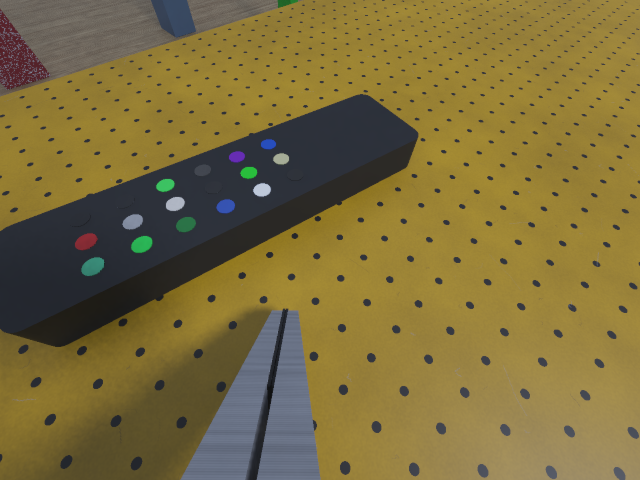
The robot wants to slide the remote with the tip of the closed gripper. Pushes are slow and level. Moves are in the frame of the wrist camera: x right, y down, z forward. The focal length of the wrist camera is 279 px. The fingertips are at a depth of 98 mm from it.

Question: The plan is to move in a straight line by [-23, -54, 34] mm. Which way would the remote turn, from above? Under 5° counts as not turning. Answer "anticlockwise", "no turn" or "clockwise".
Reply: no turn

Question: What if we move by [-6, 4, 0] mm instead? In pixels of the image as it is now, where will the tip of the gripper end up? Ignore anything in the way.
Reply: [267, 332]
